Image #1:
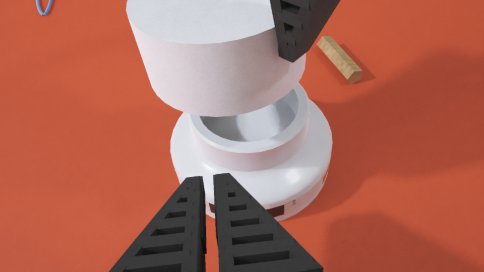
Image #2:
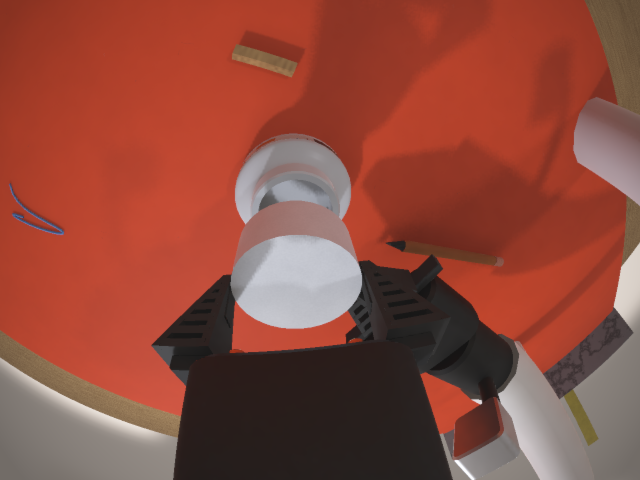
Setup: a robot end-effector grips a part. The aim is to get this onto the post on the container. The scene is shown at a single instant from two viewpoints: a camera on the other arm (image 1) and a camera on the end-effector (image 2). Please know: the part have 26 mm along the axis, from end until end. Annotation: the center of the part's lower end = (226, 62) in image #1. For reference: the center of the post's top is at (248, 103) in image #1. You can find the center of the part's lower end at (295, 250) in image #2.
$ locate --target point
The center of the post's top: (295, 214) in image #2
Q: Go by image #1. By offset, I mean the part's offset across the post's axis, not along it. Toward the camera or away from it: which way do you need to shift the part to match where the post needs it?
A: Away
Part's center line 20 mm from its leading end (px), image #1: (219, 10)
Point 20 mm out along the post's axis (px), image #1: (245, 64)
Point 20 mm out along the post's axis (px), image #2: (298, 234)
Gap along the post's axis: 23.5 mm
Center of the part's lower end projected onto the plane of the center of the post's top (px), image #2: (292, 224)
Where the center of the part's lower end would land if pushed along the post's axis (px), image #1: (232, 109)
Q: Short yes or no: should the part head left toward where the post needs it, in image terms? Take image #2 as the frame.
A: No
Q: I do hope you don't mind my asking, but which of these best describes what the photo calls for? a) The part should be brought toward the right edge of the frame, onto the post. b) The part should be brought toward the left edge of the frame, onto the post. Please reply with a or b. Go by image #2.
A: a
